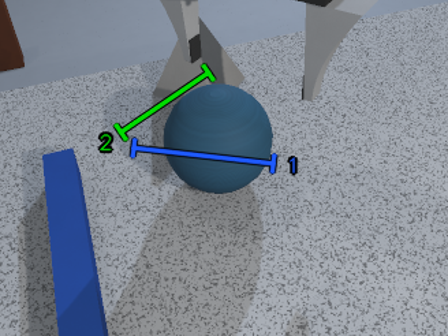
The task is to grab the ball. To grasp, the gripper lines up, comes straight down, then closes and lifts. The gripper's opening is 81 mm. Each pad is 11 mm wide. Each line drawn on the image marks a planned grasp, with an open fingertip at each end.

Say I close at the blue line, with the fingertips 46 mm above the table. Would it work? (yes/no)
no
